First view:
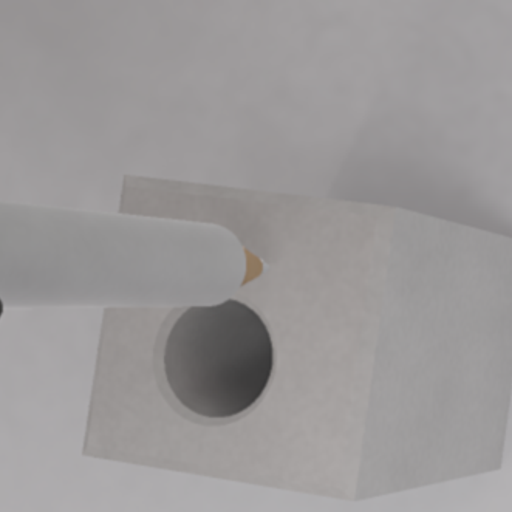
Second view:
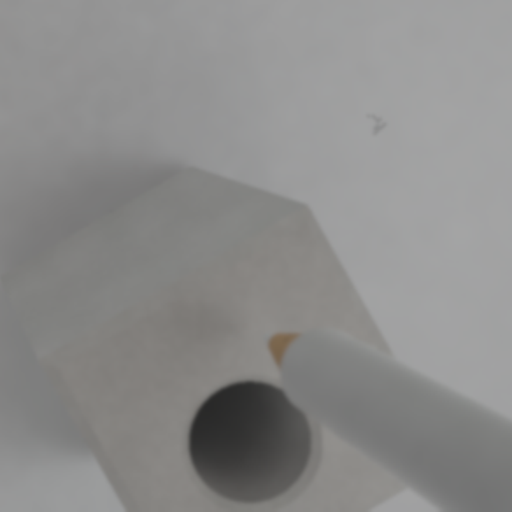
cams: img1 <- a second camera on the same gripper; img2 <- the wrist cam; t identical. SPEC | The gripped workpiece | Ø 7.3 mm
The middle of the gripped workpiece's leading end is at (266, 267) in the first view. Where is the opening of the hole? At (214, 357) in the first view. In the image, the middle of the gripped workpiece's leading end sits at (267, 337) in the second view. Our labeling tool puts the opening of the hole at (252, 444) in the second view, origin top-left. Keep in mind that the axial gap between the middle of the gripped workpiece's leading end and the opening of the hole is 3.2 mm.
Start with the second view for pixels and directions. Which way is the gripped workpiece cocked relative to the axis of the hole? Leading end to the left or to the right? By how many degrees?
4° left

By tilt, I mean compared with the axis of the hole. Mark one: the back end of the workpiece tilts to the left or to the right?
right

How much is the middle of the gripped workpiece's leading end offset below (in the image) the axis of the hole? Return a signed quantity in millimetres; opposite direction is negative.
-11.1

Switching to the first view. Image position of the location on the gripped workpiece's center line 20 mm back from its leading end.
(161, 262)

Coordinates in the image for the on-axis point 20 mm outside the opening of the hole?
(94, 356)

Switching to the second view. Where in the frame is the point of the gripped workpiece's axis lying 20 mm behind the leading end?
(369, 400)

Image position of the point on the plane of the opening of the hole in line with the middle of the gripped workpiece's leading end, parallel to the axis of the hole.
(256, 329)

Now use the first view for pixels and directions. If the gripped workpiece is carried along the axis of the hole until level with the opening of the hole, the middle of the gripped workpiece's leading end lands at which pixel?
(281, 269)

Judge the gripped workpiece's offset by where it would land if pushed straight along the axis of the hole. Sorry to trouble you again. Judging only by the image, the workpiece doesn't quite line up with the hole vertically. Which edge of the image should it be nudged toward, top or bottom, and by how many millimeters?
Bottom, 9.0 mm

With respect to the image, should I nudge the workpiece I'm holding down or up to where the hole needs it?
down
